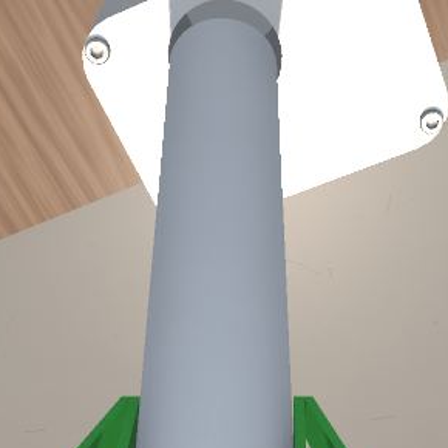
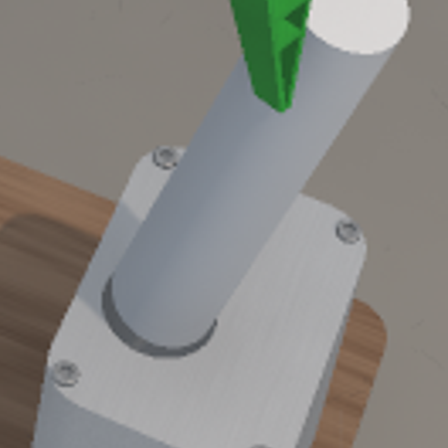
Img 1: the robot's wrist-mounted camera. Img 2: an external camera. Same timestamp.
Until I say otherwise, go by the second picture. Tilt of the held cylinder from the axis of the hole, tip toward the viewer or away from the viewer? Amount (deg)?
Away, 5 degrees
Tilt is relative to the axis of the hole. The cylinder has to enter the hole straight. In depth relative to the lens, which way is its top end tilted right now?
Toward the lens
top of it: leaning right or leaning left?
right
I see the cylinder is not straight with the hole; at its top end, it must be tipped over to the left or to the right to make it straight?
It must be tipped to the left.
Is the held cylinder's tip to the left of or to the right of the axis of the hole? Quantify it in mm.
Right, 0.3 mm
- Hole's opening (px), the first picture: x=225, y=57
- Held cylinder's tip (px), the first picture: x=223, y=67
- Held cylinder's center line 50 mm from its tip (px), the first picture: x=220, y=211
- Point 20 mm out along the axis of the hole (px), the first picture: x=221, y=90
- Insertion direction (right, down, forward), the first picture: [0.00, -0.60, 0.80]
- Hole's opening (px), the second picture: x=159, y=307
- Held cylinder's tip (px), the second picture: x=163, y=296
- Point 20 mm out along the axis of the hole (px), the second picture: x=171, y=252
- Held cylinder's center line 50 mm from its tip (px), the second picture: x=234, y=182
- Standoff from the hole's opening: 5.0 mm
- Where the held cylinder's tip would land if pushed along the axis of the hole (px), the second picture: x=160, y=309
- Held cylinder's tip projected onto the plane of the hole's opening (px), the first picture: x=224, y=60
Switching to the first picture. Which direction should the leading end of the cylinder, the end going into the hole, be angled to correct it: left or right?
right
